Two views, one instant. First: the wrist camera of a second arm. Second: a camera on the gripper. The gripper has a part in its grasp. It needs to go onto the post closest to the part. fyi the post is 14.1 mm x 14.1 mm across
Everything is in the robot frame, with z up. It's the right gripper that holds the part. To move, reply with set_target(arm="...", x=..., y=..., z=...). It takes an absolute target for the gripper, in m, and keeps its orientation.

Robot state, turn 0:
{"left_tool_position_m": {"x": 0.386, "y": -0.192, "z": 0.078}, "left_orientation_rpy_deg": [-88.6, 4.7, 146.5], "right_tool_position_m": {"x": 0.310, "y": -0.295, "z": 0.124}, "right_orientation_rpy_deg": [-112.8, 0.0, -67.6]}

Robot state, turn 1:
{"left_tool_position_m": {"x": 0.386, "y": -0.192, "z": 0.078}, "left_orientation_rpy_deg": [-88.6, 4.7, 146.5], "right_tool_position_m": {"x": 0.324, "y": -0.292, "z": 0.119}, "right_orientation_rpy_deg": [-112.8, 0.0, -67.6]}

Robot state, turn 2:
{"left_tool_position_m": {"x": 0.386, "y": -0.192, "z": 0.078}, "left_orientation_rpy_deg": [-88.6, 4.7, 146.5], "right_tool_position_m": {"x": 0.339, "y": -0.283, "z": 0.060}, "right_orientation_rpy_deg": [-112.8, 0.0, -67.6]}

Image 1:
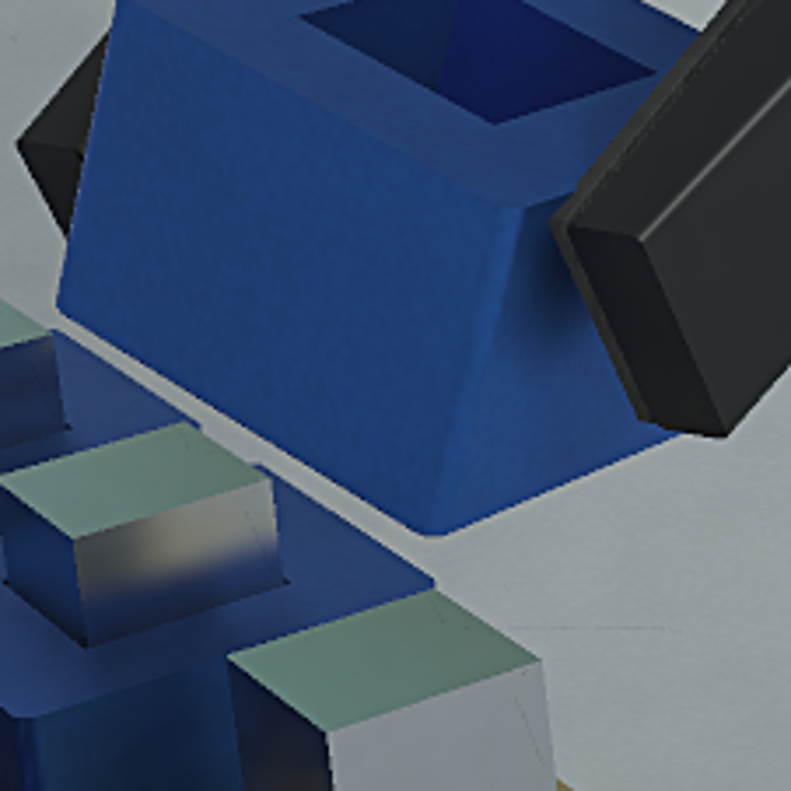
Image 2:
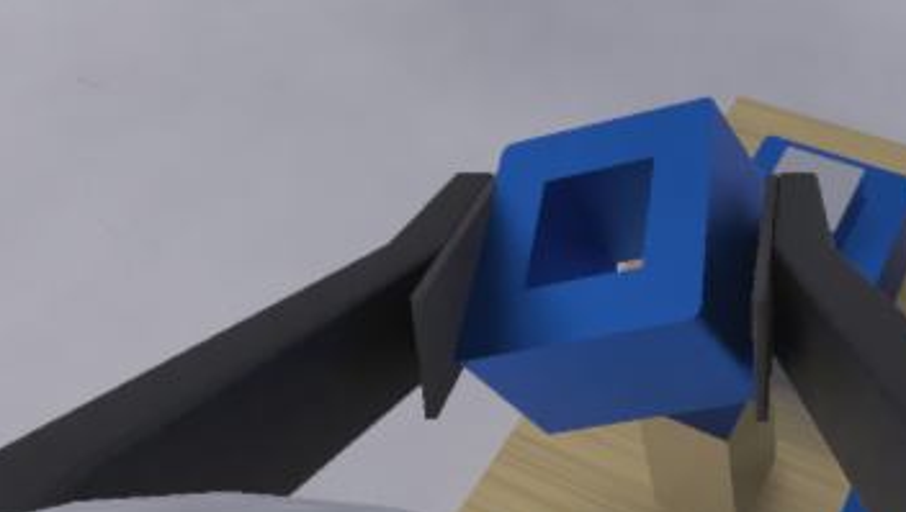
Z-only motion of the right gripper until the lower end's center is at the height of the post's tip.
set_target(arm="right", x=0.339, y=-0.283, z=0.041)
